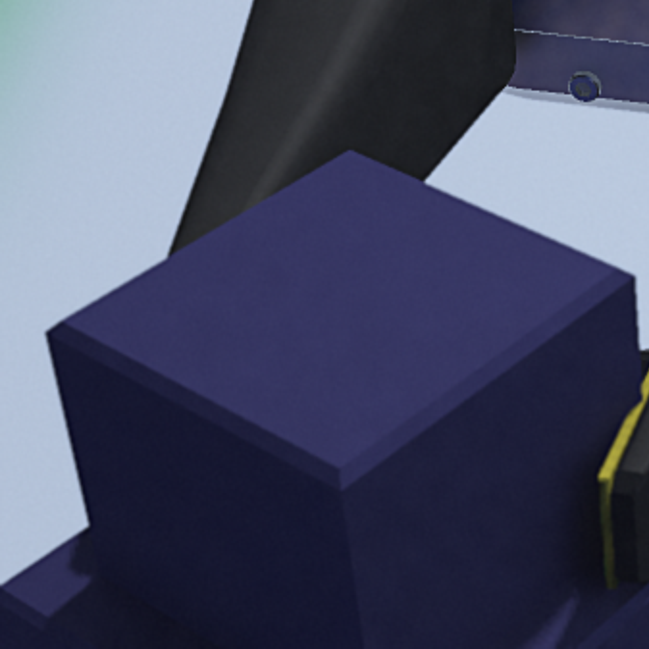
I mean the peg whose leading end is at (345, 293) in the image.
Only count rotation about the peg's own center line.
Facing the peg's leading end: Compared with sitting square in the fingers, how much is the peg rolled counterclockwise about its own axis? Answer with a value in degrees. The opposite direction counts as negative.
-23

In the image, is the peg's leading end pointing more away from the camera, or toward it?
Toward

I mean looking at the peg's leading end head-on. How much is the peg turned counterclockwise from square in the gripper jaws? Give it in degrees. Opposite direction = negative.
-23
